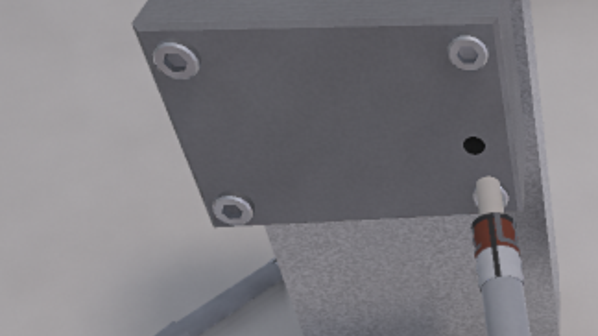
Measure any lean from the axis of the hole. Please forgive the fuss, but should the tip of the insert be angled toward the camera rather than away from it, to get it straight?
No
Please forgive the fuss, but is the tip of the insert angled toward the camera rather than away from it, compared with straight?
Yes
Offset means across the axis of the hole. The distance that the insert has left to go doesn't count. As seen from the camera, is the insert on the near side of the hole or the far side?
near
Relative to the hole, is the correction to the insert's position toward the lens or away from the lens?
Away from the lens
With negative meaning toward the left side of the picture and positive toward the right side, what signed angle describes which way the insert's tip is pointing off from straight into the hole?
-9°
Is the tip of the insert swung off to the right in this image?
No.
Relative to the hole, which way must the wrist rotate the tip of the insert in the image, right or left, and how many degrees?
Right, 9 degrees
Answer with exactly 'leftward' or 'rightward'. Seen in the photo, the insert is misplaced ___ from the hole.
rightward
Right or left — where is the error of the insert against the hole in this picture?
Right
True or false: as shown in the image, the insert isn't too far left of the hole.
True
